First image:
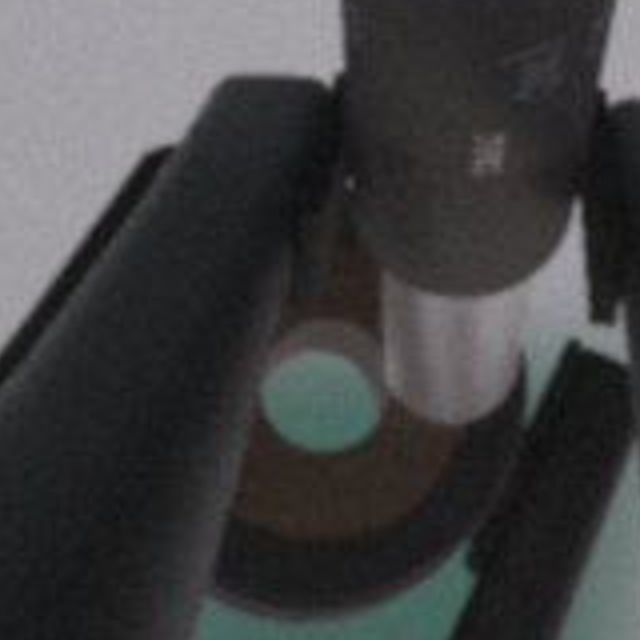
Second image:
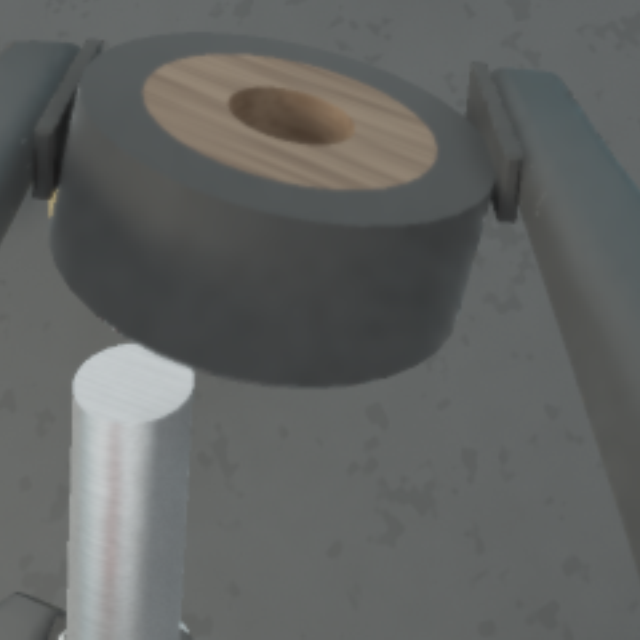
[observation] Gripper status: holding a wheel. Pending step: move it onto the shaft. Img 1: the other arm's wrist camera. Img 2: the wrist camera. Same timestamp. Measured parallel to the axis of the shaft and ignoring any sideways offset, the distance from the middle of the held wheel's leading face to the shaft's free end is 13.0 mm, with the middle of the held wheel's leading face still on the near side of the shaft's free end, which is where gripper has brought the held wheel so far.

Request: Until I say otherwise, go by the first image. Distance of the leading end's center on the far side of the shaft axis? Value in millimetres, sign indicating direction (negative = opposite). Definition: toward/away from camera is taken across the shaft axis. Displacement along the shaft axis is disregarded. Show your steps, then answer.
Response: The first image: leading end at (326, 383), shaft at (451, 354)
The second image: leading end at (256, 261), shaft at (134, 381)
Let g be the gap along the axis, d the offset away from the first image's camera, and s the offset to the right in the first image
s ≈ -9.3 mm
In the first image it looks 2.7 mm out along the axis: 0.32 g - 0.94 d - 0.1 s = 2.7
In the second image it looks 8.1 mm out along the axis: 0.79 g + 0.49 d + 0.37 s = 8.1
Solving: g = 13.0 mm, d = 2.6 mm
Final answer: +2.6
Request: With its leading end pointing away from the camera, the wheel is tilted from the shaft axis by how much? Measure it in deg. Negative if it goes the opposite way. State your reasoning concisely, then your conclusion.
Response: Leading end at (326, 383)
10 mm back along its center line: (317, 407)
If it were straight, that would be at (330, 423)
The difference has a component of 15.8 px farther from the camera
At about 12.31 px/mm, that's 15.8 / 12.31 = 1.3 mm
Its rear end leans asin(1.3 / 10) = 7° that way, so its leading end points closer to the camera
Final answer: -7
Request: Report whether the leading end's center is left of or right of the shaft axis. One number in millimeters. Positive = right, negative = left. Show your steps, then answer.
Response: Leading end at (326, 383), shaft at (451, 354)
Gap along the axis ≈ 13.0 mm
Pushed straight on, it lands at (320, 325)
Its miss has a component of 130.7 px left
Scale that way ≈ 14.12 px/mm
Offset = 130.7 / 14.12 = 9.3 mm
Final answer: -9.3
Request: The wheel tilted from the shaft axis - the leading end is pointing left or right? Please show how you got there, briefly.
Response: Leading end at (326, 383)
10 mm back along its center line: (317, 407)
If it were straight, that would be at (330, 423)
The difference has a component of 13.1 px left
At about 12.33 px/mm, that's 13.1 / 12.33 = 1.1 mm
Its rear end leans asin(1.1 / 10) = 6° that way, so its leading end points right
Final answer: Right
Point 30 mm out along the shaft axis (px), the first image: (442, 473)
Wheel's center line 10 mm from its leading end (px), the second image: (285, 142)
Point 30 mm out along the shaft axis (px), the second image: (148, 38)
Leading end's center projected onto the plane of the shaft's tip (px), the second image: (247, 405)
